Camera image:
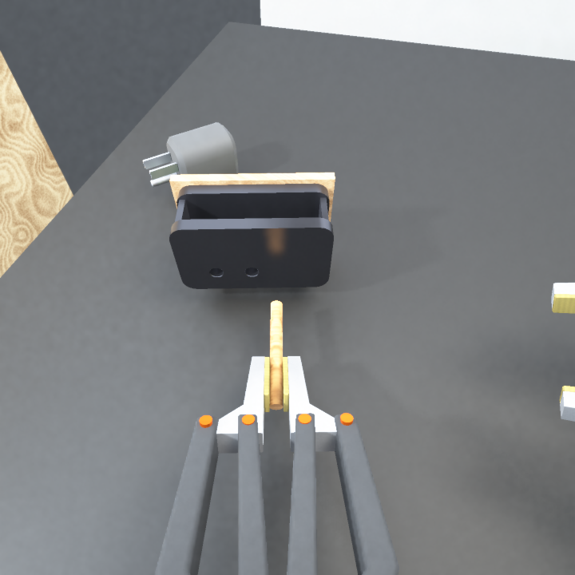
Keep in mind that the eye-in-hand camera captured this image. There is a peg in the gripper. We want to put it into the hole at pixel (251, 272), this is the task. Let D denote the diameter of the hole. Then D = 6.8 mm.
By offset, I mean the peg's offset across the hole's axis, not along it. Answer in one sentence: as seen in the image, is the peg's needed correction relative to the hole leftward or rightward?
Its needed correction is leftward.
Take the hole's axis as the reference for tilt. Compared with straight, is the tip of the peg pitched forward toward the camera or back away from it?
The tip is pitched back away from the camera.
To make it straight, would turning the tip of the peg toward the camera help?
Yes
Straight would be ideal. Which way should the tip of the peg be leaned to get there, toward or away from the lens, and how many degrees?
Toward the lens, 2.2°
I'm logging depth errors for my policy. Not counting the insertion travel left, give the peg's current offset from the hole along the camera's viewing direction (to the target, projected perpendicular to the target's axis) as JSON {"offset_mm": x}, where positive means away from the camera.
{"offset_mm": 4.4}
